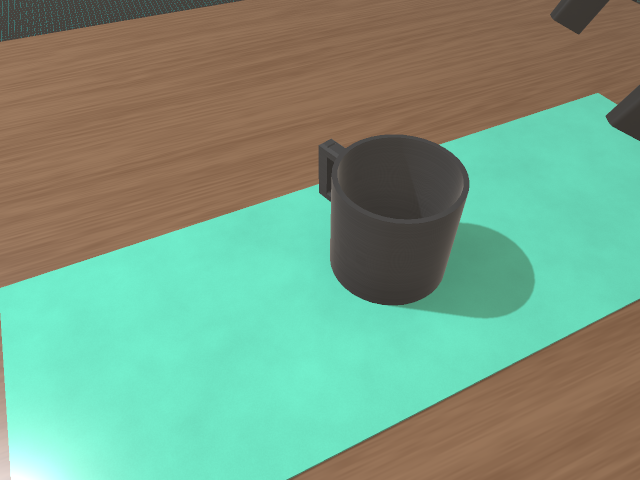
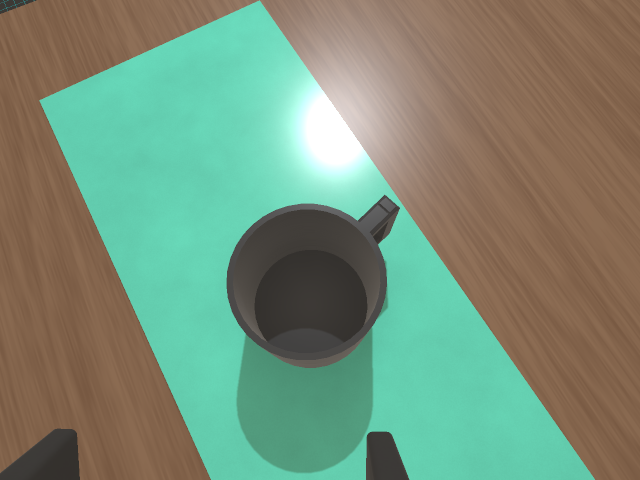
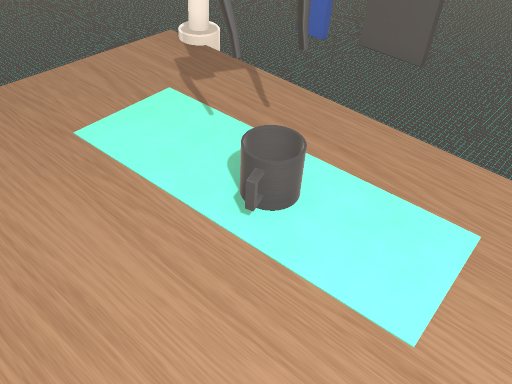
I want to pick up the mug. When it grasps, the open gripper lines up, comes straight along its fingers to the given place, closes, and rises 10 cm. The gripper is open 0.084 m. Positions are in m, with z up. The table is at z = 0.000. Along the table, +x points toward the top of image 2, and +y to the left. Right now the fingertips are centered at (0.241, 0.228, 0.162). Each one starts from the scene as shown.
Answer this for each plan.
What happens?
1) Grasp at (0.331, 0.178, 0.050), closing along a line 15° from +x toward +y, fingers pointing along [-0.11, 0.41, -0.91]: It's held firmly, and lifts cleanly.
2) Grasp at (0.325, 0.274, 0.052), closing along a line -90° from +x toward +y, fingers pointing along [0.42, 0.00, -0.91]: It's held firmly, and lifts cleanly.
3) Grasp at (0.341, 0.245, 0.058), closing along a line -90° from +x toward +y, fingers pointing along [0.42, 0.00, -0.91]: It's held firmly, and lifts cleanly.
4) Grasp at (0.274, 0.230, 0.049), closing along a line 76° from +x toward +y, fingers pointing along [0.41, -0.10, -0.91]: A finger catches its edge, and pushes it aside.
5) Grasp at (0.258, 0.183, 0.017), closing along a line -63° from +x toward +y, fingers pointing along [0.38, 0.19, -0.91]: The fingers miss it, and close on air.
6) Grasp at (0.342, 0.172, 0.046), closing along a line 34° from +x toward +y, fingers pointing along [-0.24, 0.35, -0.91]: It's held firmly, and lifts cleanly.
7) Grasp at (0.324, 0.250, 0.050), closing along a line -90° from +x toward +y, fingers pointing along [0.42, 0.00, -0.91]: It's held firmly, and lifts cleanly.
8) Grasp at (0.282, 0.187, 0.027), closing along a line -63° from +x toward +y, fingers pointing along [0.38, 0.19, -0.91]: It slips out as the fingers close.
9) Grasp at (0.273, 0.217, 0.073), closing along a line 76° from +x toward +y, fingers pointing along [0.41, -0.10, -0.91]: It slips out as the fingers close.
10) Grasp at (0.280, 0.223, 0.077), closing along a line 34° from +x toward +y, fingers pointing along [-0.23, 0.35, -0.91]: A finger hits the mug on the way in.
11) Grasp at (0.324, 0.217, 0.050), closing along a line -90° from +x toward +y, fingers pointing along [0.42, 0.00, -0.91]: A finger hits the mug on the way in.
